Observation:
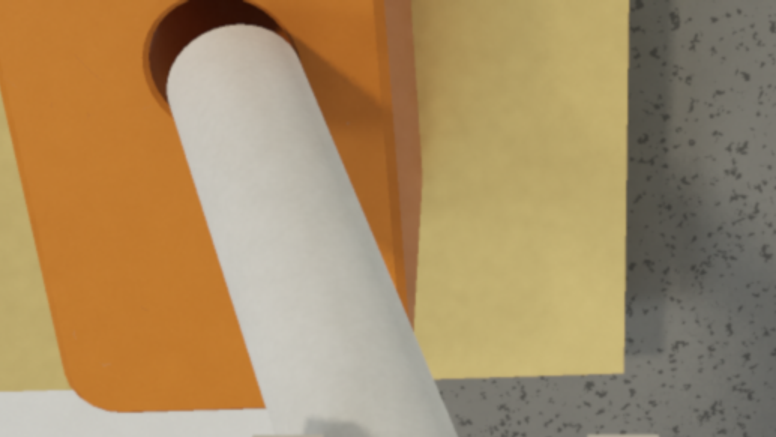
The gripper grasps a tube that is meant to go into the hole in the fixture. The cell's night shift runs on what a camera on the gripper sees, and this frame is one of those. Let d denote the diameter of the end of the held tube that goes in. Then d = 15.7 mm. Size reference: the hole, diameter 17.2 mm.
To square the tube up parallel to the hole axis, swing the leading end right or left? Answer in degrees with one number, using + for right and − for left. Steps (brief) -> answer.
Leading end at [233, 80]
50 mm back along its center line: [338, 364]
If it were straight, that would be at [171, 322]
The difference has a component of 174.0 px right
At about 10.71 px/mm, that's 174.0 / 10.71 = 16.2 mm
Its rear end leans asin(16.2 / 50) = 19° that way, so its leading end points left
Answer: +19

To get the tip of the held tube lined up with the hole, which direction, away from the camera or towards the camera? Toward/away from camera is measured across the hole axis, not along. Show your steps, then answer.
Leading end at [233, 80], hole at [221, 67]
Gap along the axis ≈ 3.6 mm
Pushed straight in, it lands at [237, 66]
Its miss has a component of 4.9 px towards the camera
Scale that way ≈ 7.75 px/mm
Offset = 4.9 / 7.75 = 0.6 mm
Answer: Away

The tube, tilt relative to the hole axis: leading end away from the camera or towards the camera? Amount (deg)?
2 deg towards

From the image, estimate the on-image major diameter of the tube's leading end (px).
123

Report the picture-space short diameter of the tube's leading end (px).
103

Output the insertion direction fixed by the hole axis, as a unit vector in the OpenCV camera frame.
[0.00, -0.61, 0.79]

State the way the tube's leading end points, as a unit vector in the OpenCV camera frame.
[-0.30, -0.68, 0.67]
